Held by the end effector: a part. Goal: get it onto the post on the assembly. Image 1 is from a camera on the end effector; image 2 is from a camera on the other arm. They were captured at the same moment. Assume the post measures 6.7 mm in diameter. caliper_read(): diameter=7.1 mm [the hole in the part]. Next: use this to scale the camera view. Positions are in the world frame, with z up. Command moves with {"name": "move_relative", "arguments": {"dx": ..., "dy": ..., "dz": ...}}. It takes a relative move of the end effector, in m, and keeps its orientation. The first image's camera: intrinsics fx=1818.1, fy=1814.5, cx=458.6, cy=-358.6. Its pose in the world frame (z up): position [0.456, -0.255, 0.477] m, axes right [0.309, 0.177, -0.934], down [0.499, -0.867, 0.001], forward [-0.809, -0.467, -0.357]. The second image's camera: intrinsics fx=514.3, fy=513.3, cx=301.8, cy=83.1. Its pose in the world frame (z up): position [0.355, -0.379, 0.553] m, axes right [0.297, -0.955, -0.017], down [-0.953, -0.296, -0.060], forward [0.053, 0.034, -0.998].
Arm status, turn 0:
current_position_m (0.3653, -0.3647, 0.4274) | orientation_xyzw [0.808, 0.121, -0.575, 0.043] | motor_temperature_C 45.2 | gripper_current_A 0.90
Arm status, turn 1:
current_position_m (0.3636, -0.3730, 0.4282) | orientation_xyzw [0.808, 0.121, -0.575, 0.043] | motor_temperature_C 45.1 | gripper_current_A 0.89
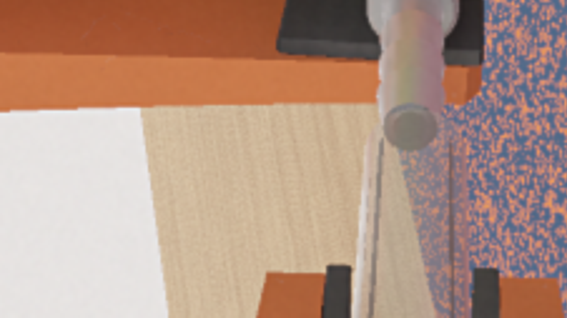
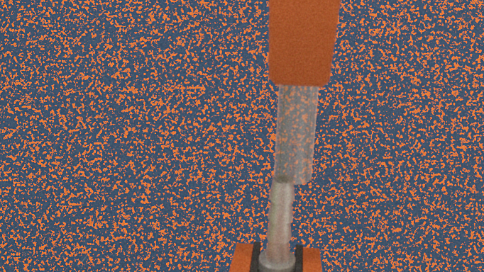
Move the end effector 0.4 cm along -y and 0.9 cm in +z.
{"name": "move_relative", "arguments": {"dx": 0.0000, "dy": -0.0040, "dz": 0.0090}}
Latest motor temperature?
45.1 C
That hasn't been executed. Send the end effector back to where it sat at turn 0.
{"name": "move_relative", "arguments": {"dx": 0.0017, "dy": 0.0083, "dz": -0.0008}}
